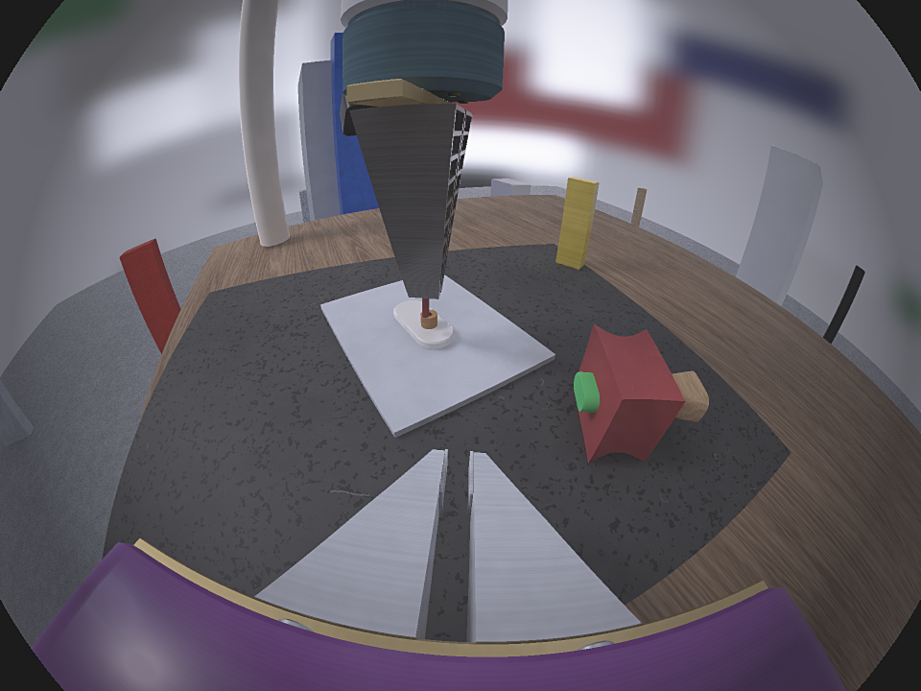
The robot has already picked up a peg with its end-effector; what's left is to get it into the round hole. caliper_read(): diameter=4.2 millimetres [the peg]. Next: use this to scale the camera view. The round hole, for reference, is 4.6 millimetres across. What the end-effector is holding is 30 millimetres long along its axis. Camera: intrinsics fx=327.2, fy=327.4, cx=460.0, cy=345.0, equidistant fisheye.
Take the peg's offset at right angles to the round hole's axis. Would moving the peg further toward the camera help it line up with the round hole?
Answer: No
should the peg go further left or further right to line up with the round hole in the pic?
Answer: further right
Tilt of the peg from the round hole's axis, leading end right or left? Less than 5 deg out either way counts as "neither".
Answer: neither
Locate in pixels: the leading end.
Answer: (425,316)
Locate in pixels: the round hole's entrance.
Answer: (428,313)
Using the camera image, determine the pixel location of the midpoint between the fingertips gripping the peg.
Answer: (425,293)
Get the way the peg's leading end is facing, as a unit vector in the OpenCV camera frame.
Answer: [-0.07, 0.77, 0.63]
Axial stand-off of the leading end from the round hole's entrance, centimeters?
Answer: 0.41 cm
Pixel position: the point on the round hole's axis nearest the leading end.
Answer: (428,308)
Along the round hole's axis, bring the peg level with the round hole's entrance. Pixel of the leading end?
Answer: (425,322)
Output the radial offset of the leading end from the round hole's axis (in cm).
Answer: 0.91
